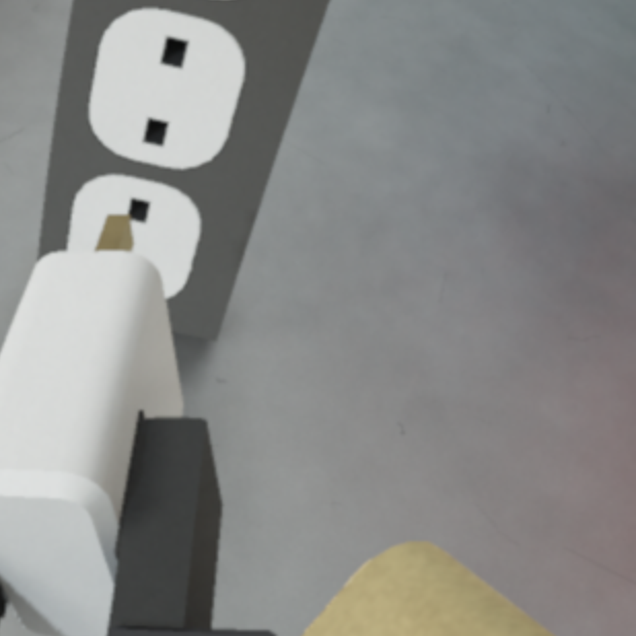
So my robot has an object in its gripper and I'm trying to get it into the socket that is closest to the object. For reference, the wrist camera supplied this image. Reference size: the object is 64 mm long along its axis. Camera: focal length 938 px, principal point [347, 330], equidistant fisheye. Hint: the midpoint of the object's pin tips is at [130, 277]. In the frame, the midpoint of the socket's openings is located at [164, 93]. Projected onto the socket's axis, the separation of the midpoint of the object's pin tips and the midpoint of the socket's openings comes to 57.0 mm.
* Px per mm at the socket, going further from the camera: 3.7
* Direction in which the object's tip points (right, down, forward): [0.00, -0.66, 0.75]
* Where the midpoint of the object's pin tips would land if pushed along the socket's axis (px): [174, 105]
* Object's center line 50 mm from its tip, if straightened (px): [78, 513]
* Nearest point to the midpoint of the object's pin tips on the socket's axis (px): [117, 264]
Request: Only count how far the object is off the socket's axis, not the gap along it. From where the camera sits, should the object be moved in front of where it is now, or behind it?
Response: in front
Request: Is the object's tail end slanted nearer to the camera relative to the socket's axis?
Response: Yes
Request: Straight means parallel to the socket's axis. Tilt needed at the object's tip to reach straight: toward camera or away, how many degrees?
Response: Toward, 4°
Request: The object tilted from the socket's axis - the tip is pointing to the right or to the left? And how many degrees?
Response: Right, 2 degrees
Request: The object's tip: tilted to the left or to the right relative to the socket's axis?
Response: Right
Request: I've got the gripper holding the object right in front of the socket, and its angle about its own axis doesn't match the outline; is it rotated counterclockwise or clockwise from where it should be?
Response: It's rotated 18° counterclockwise from where it should be.
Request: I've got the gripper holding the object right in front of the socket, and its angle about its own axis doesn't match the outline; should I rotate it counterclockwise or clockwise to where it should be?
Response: Rotate it 18° clockwise.
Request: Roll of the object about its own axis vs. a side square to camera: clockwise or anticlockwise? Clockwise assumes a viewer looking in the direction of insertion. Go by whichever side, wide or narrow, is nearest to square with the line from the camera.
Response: Anticlockwise
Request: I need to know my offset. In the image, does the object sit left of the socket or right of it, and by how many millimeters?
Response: Right of it, 2.9 mm
